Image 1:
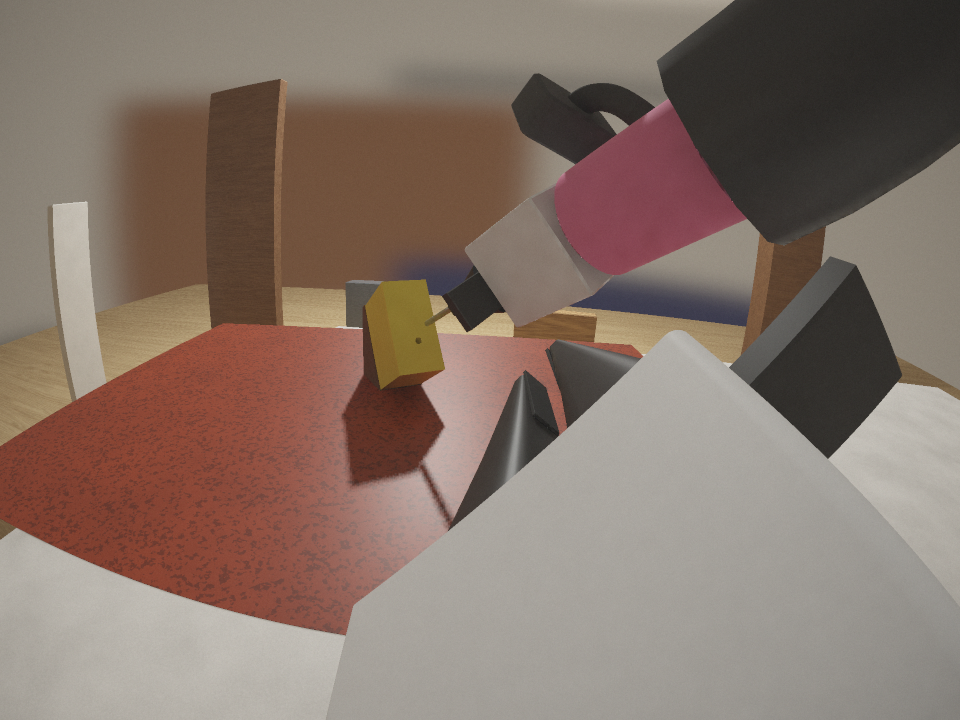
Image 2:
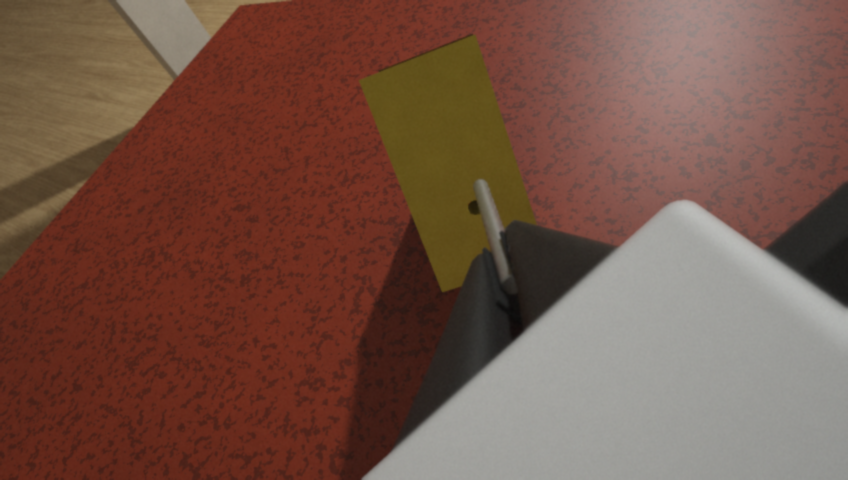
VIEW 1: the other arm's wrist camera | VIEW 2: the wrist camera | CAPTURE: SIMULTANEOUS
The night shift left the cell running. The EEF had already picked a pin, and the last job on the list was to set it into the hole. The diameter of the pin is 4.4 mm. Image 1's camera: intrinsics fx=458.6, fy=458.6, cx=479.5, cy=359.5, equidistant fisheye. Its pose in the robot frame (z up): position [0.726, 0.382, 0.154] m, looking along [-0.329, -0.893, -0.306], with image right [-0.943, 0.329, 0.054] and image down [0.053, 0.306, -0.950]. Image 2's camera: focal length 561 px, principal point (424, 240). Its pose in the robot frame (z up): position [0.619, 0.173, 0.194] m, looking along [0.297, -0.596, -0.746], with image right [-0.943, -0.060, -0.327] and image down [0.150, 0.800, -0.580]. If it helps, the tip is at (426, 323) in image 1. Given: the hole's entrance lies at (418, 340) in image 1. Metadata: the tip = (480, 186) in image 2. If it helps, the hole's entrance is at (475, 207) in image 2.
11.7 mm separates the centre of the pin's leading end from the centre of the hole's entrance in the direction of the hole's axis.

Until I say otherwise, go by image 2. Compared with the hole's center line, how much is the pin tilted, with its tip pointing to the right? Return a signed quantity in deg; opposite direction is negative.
-3
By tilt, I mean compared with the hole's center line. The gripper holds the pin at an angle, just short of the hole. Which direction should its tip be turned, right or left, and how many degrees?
Right, 3 degrees
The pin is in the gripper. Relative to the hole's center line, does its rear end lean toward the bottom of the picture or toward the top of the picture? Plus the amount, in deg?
down, 3°
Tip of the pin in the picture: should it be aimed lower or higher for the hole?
lower
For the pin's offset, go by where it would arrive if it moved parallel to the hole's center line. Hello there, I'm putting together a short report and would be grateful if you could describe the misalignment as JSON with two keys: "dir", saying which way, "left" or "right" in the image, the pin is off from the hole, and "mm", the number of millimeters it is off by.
{"dir": "right", "mm": 0.8}
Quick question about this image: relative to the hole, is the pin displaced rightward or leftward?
It's displaced rightward.
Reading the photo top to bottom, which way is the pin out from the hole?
Toward the top
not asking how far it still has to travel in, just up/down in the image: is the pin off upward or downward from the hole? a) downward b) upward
b
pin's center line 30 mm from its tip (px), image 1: (445, 312)
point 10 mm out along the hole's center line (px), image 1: (423, 336)
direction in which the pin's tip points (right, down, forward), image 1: [-0.51, 0.20, 0.84]
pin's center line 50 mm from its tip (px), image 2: (502, 253)
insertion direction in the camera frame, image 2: [0.06, -0.33, 0.94]
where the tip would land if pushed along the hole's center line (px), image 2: (478, 177)
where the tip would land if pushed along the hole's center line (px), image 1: (421, 328)
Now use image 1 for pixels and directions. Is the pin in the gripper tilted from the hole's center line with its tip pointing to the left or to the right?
left
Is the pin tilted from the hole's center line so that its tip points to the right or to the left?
left
